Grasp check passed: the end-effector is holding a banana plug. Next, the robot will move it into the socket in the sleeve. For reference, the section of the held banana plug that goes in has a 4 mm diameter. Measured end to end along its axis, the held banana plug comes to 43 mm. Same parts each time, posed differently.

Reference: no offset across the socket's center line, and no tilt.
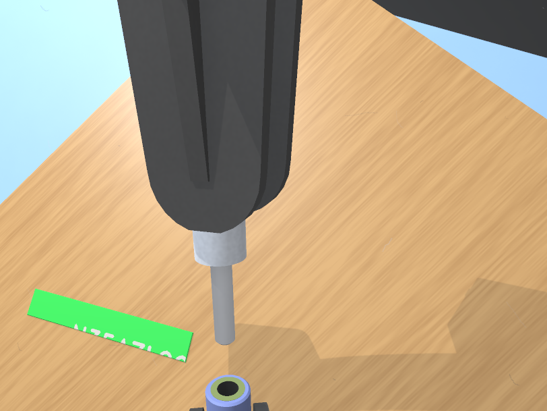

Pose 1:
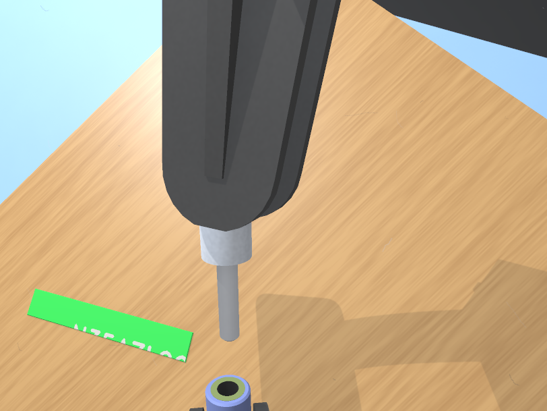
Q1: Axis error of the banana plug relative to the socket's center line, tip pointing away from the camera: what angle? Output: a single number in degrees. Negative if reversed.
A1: +1
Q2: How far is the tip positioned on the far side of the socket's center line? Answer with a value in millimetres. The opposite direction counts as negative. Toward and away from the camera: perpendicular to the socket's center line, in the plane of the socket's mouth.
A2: +2.0
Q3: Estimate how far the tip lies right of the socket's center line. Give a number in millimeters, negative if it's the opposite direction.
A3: +0.9
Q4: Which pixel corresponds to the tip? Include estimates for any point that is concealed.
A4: (229, 337)
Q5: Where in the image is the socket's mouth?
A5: (227, 388)

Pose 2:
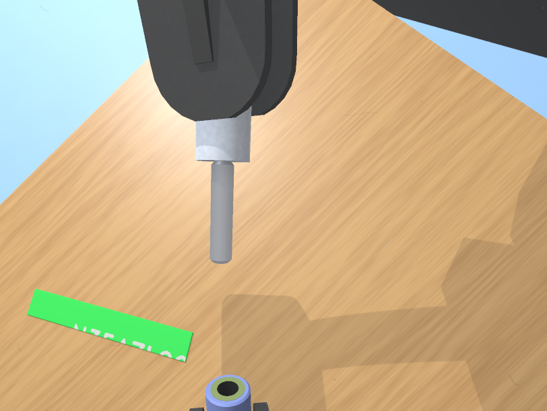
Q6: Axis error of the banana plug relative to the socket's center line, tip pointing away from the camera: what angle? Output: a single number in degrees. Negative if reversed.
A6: -9
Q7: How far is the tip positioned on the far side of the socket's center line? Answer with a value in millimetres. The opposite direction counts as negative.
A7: 0.0
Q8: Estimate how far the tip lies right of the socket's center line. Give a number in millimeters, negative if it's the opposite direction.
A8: 0.0
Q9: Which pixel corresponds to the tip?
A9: (220, 262)
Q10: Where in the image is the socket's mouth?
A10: (227, 388)

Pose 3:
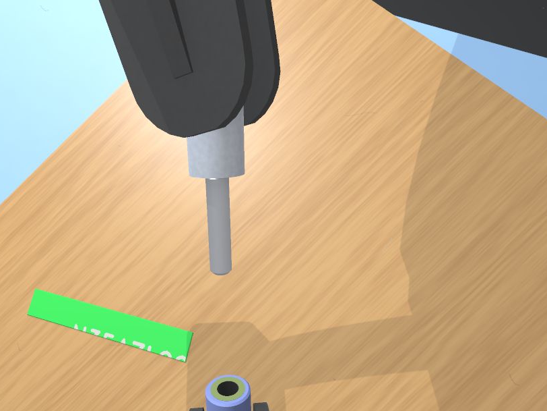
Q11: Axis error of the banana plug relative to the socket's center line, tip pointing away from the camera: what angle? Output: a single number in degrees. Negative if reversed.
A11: -1
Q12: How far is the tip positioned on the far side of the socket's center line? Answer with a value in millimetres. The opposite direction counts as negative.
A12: 0.0
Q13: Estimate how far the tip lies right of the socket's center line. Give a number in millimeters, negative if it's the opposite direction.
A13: -0.1
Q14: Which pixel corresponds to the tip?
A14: (221, 272)
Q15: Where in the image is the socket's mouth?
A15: (227, 388)

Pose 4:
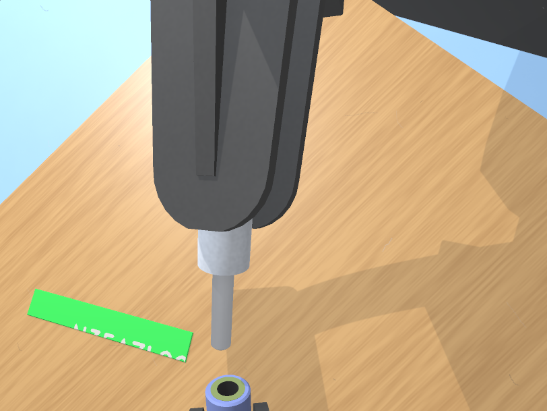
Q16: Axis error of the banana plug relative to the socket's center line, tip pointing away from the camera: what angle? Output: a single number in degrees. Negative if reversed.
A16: +2
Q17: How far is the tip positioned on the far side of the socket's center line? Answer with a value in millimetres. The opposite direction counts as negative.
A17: +0.5
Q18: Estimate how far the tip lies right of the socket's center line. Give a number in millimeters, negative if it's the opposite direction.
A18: -0.9
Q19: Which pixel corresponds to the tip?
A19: (220, 346)
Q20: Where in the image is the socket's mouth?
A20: (227, 388)

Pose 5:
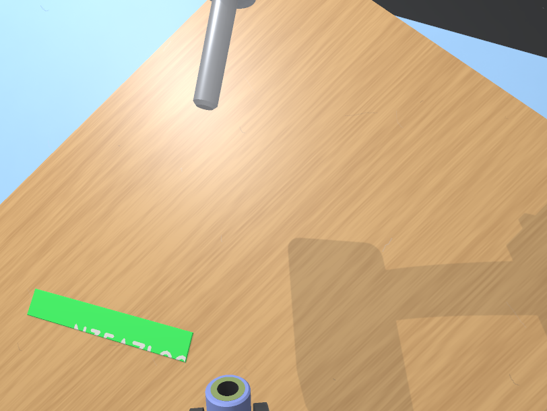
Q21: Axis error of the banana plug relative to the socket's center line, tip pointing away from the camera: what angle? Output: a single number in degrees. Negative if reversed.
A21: -14
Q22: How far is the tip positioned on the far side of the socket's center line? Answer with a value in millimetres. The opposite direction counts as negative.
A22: +0.6
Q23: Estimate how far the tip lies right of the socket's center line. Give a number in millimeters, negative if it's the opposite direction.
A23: -1.3
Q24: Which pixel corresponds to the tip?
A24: (204, 107)
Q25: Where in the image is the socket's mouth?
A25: (227, 388)

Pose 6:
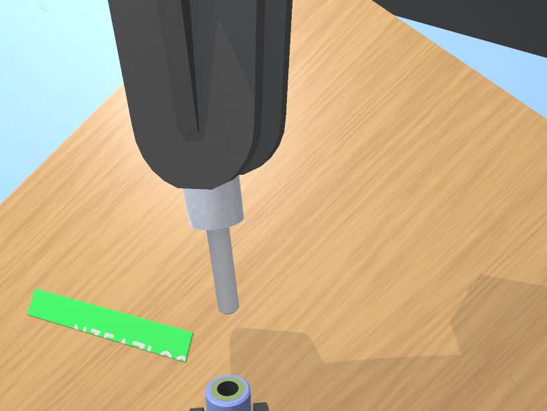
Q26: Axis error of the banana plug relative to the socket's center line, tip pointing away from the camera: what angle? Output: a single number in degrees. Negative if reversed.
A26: +2
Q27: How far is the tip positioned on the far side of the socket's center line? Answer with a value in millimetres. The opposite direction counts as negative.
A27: -0.8
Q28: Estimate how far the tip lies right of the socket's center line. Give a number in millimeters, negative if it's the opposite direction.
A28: +1.0
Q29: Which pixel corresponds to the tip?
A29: (229, 310)
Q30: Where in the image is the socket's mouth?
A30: (227, 388)

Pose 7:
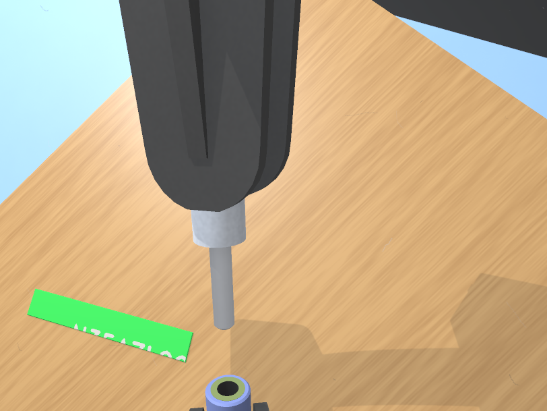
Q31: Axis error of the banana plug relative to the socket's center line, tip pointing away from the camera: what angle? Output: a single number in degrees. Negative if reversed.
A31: 0
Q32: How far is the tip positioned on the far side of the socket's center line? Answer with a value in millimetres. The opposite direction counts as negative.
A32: +0.1
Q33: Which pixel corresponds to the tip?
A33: (224, 326)
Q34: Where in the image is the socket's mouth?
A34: (227, 388)
